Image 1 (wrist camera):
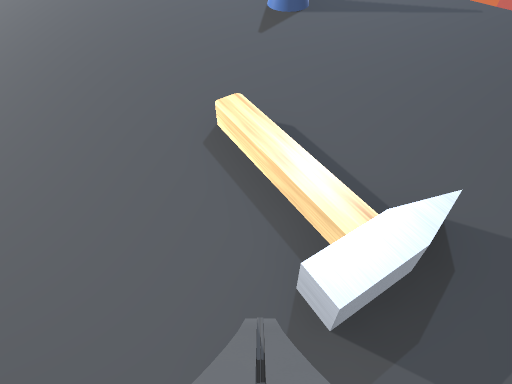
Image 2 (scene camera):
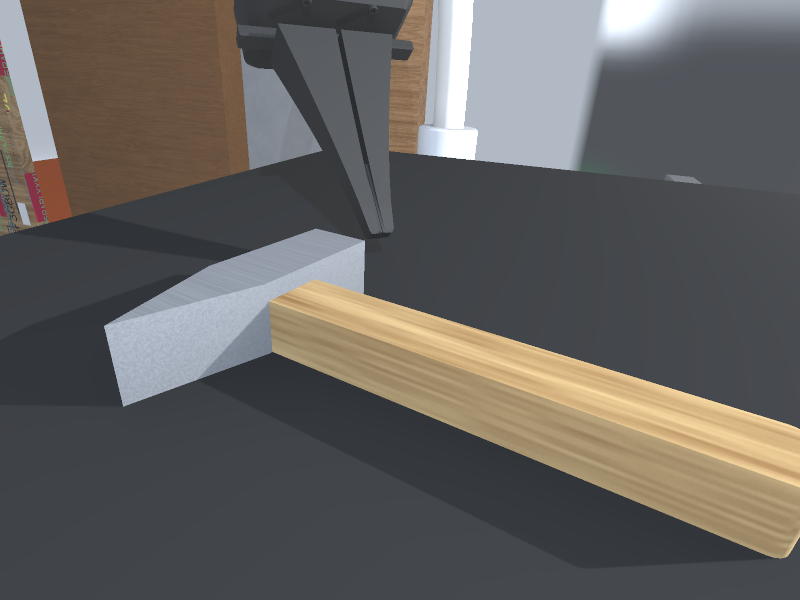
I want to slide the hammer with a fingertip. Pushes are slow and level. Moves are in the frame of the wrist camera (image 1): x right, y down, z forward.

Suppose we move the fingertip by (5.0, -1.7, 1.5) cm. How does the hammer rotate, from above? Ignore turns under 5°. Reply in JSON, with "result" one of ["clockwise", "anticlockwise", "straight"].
{"result": "anticlockwise"}

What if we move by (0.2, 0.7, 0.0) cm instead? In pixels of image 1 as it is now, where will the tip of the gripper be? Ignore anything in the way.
(264, 341)

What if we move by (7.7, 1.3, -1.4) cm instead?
(463, 374)

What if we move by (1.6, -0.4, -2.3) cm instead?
(307, 341)
